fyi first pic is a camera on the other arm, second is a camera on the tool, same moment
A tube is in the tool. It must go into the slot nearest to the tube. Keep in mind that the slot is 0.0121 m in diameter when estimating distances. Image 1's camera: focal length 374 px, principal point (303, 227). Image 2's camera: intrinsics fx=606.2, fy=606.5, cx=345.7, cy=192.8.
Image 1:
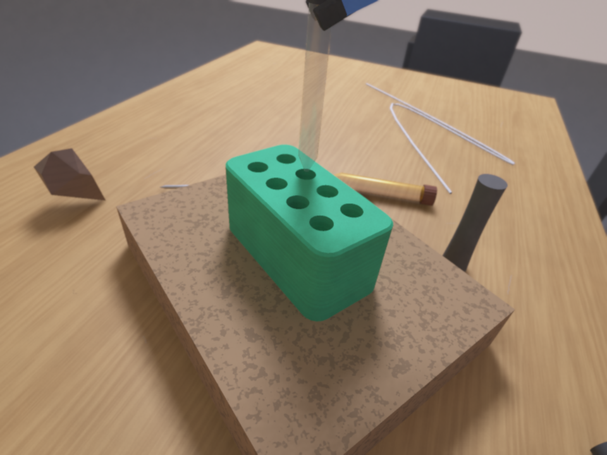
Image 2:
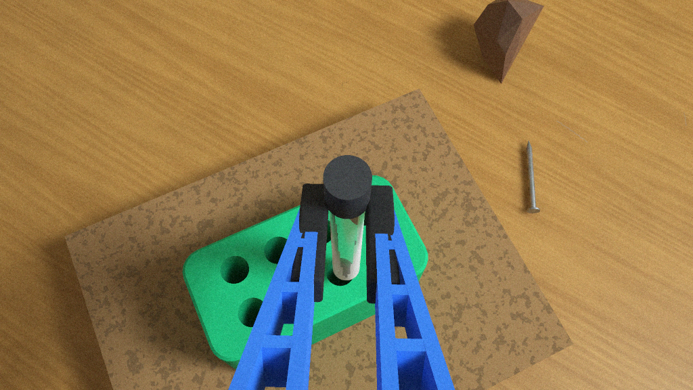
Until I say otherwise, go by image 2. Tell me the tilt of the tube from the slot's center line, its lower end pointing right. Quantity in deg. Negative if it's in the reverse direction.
0
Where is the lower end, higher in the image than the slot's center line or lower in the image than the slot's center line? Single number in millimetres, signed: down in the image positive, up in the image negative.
1.0
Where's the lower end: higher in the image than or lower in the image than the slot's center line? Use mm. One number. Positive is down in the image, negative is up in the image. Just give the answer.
1.0
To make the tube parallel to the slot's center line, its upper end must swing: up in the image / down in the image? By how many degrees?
0°
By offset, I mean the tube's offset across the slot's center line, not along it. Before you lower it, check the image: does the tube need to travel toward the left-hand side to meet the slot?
Yes
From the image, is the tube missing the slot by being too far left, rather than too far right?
No
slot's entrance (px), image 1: (305, 174)
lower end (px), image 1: (306, 170)
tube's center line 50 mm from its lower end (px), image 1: (314, 83)
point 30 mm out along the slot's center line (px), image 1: (310, 125)
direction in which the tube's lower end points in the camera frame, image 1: [-0.07, 0.76, 0.64]
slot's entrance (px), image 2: (340, 271)
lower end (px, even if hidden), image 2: (346, 273)
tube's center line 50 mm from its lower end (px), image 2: (346, 235)
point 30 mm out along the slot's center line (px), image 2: (340, 251)
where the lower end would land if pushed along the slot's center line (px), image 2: (346, 274)
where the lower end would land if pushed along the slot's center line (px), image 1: (306, 171)
